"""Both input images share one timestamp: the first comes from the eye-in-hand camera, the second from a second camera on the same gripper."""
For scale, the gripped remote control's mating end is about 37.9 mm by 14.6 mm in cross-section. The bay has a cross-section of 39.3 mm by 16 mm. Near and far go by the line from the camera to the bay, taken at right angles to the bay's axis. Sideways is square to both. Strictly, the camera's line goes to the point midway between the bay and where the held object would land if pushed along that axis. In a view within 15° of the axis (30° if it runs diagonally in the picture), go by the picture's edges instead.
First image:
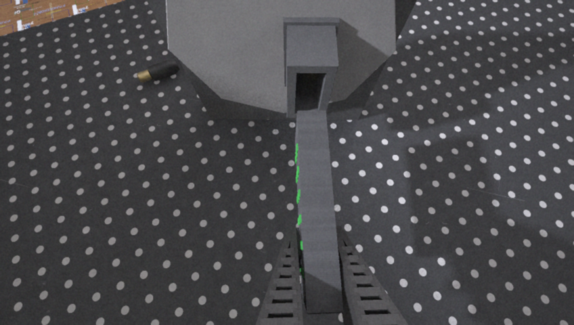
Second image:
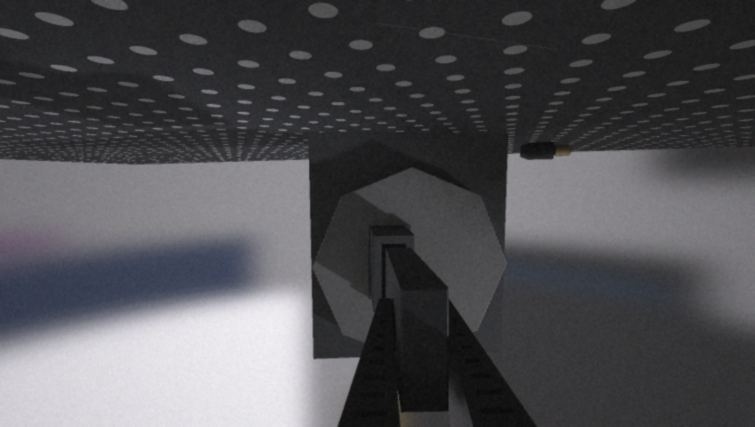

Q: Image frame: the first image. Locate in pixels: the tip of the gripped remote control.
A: [308, 126]
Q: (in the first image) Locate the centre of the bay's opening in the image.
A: [308, 95]
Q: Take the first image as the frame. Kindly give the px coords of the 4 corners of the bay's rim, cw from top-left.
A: [296, 72], [326, 73], [318, 113], [294, 113]
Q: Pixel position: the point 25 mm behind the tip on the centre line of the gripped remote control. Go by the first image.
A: [311, 167]
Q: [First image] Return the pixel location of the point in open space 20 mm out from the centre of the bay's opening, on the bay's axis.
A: [309, 124]
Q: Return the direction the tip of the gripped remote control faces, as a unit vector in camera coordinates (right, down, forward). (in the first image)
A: [-0.03, -0.95, 0.31]
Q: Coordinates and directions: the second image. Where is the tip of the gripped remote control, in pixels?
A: [398, 280]
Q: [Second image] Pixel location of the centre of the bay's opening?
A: [393, 273]
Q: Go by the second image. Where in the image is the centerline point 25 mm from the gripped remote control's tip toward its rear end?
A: [402, 292]
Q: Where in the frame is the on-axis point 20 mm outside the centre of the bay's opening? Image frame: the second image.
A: [397, 283]
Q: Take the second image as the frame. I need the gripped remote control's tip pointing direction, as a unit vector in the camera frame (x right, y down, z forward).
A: [-0.03, -0.02, 1.00]
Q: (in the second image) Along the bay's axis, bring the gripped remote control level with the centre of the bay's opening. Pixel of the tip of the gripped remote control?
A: [394, 270]
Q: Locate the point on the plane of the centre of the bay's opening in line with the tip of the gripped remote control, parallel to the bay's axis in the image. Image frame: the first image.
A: [307, 97]
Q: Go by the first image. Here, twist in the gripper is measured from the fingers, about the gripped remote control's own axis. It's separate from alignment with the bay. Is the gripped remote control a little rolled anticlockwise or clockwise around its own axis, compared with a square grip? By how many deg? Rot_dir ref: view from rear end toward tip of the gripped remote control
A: 0°
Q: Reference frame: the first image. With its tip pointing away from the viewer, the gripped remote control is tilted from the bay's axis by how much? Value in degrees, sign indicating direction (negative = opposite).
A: -5
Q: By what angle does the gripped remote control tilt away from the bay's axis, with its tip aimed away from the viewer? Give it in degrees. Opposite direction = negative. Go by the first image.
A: -5
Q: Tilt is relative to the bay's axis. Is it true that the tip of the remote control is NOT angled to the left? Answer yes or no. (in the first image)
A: no
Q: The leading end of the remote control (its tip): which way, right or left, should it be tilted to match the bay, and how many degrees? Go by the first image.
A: Right, 2°
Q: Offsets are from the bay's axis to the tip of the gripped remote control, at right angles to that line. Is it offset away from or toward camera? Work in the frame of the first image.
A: Away
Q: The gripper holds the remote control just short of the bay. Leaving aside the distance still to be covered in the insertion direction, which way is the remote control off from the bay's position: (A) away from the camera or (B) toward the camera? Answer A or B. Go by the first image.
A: A
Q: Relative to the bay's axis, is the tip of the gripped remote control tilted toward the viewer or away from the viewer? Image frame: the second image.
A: away
